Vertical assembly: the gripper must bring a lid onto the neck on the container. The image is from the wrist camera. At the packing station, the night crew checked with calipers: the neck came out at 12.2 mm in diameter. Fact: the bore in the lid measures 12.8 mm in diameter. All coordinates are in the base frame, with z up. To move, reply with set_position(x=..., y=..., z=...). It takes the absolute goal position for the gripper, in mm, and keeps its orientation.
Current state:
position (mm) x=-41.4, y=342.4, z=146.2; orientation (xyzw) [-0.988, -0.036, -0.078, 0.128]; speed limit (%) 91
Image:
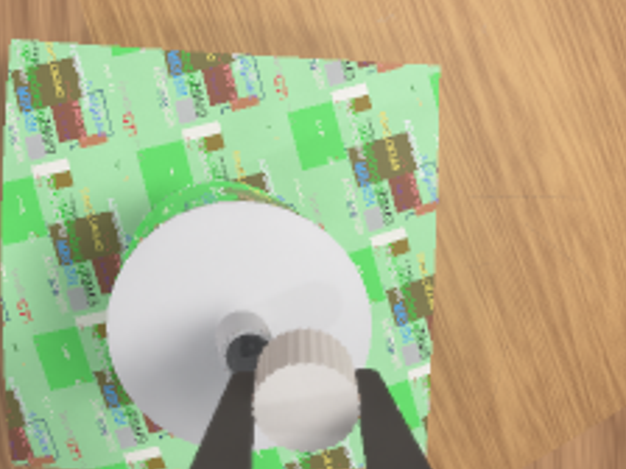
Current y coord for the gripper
342.4 mm
